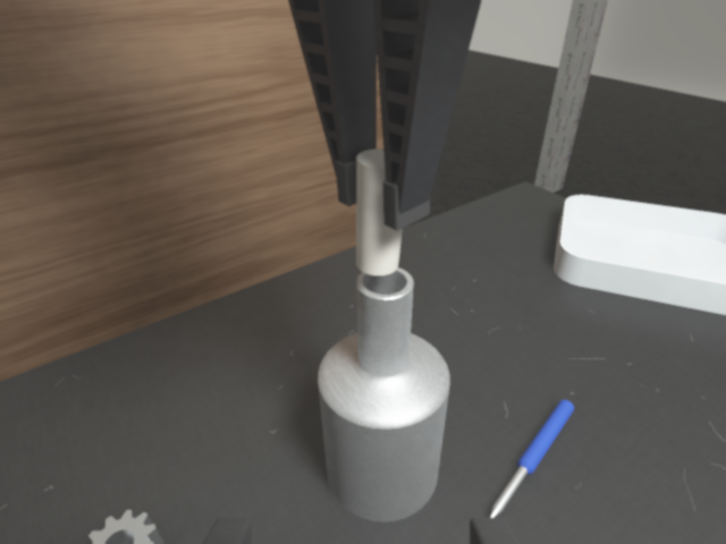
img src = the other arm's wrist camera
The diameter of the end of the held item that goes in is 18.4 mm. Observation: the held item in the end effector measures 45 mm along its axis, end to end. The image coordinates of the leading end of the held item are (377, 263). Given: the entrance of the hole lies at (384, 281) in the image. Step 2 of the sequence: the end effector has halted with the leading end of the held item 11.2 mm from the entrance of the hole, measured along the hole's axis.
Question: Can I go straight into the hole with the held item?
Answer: No. Tilt the held item's back end 3° to the left, pivoting on its tip. Move the held item 3.3 mm to the right and 3.0 mm away from the viewer. Then guide it straight in.
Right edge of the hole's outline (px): (407, 281)
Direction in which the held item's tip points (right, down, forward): [-0.03, 0.82, 0.57]
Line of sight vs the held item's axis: 56°
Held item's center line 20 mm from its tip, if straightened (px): (377, 220)
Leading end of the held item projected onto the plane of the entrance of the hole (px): (377, 285)
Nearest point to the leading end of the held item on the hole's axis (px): (385, 259)
